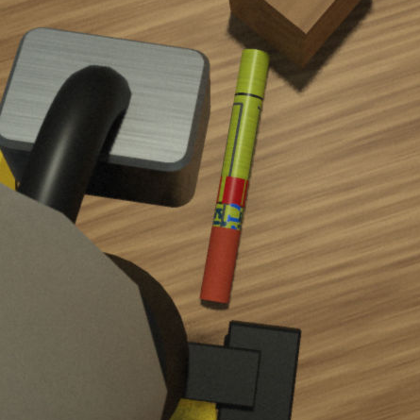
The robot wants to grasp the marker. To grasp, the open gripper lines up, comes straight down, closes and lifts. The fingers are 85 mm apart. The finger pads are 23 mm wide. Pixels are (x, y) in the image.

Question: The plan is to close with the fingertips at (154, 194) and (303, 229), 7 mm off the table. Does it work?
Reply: Yes.
